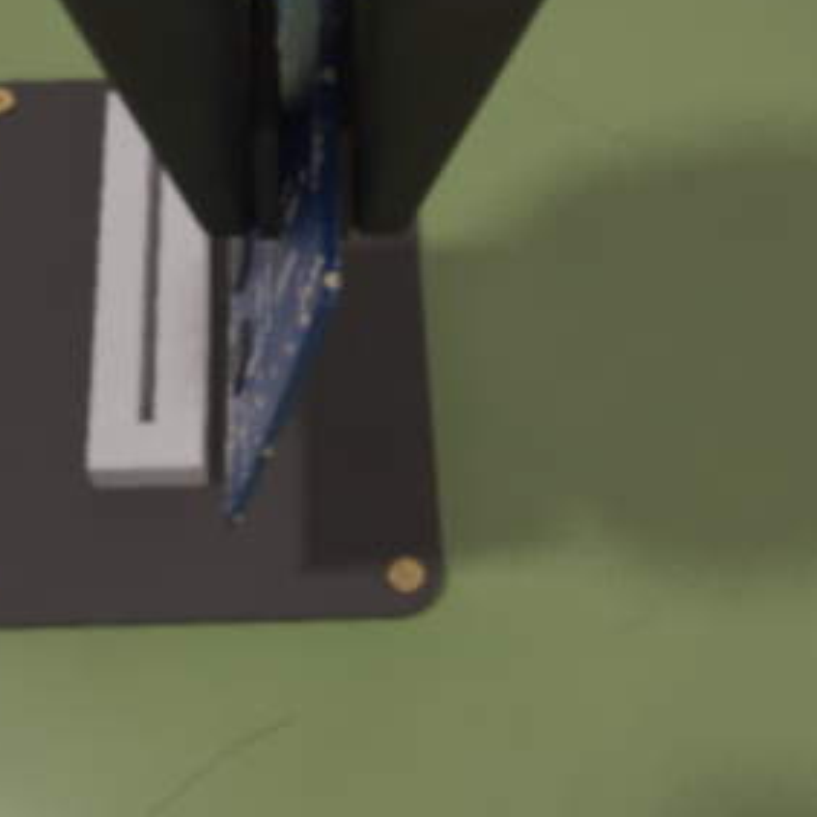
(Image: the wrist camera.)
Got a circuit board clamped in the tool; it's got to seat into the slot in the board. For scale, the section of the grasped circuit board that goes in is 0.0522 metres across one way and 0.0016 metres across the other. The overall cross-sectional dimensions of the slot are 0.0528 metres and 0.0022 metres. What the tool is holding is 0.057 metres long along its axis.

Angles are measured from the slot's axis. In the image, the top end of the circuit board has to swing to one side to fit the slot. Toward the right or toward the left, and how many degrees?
Toward the left, 11°
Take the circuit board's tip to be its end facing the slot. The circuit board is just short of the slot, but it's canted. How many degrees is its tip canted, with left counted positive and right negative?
+11°
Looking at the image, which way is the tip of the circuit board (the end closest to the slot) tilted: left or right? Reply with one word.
left
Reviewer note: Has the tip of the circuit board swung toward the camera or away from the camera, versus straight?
The tip has swung 3° away from the camera.
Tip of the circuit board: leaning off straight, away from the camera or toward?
Away
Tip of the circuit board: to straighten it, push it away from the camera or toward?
Toward
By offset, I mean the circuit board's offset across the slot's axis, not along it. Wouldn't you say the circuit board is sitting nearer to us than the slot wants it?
Yes
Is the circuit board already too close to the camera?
Yes
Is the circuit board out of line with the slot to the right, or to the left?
right
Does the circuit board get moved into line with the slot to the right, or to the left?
left
